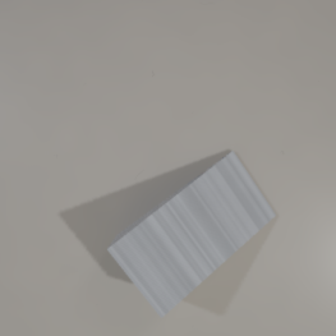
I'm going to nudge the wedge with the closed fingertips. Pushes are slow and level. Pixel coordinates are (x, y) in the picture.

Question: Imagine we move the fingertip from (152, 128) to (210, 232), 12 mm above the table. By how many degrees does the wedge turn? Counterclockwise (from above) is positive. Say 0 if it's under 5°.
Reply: -36
